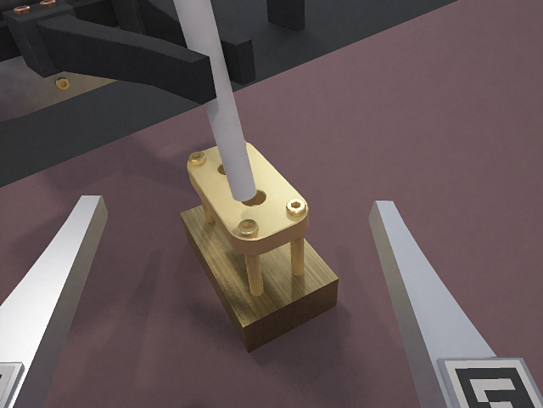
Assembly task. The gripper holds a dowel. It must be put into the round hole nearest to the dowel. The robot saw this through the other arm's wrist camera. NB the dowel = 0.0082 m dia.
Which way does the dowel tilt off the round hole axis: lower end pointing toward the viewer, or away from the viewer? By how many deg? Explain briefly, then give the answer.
If it were straight, the dowel would be seen about 50° from end-on
It's seen about 52° from end-on
Its upper end leans 52 - 50 = 2° away from the viewer, so its lower end points toward the viewer
=> 2° toward
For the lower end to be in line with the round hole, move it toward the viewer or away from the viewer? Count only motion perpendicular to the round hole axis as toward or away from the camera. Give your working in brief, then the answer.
Lower end at (244, 193), round hole at (253, 197)
Gap along the axis ≈ 7.9 mm
Pushed straight in, it lands at (247, 211)
Its miss has a component of 12.7 px toward the viewer
Scale that way ≈ 1.91 px/mm
Offset = 12.7 / 1.91 = 6.6 mm
=> away
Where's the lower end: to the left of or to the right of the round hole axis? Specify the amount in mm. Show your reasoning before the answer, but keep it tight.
Lower end at (244, 193), round hole at (253, 197)
Gap along the axis ≈ 7.9 mm
Pushed straight in, it lands at (247, 211)
Its miss has a component of 7.9 px to the left
Scale that way ≈ 2.89 px/mm
Offset = 7.9 / 2.89 = 2.7 mm
=> 2.7 mm left
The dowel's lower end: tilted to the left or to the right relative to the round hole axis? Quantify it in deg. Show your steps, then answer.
Lower end at (244, 193)
50 mm back along its center line: (201, 36)
If it were straight, that would be at (221, 35)
The difference has a component of 20.4 px to the left
At about 4.13 px/mm, that's 20.4 / 4.13 = 4.9 mm
Its upper end leans asin(4.9 / 50) = 6° that way, so its lower end points to the right
=> 6° right
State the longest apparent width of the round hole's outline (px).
25
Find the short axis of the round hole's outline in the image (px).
16
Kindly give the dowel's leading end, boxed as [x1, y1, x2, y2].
[232, 185, 256, 201]
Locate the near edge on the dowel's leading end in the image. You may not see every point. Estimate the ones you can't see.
(245, 201)
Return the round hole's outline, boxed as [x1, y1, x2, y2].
[240, 189, 265, 205]
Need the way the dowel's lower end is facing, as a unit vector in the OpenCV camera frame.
[0.16, 0.75, 0.64]
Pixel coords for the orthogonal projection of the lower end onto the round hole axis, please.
(250, 179)
